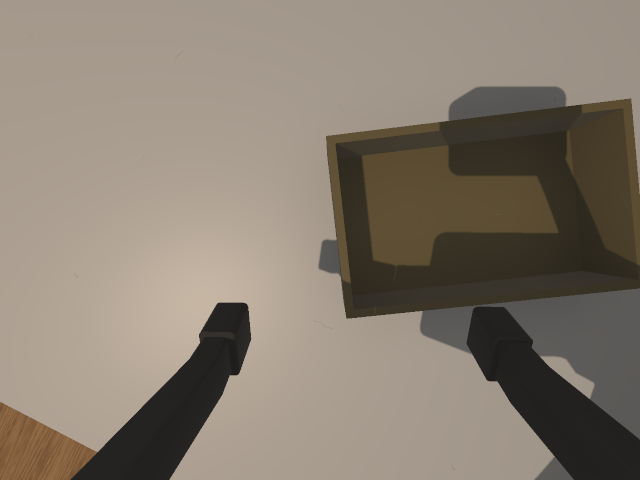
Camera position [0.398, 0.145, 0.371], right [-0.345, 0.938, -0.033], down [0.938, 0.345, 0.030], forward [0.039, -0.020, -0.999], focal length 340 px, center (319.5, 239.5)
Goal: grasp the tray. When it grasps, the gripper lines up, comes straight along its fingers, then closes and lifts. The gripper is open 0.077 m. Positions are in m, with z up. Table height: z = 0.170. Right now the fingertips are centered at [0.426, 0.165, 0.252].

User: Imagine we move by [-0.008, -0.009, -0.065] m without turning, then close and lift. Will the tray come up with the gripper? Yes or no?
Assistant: No

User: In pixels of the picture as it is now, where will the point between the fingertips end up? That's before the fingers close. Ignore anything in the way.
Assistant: [338, 271]
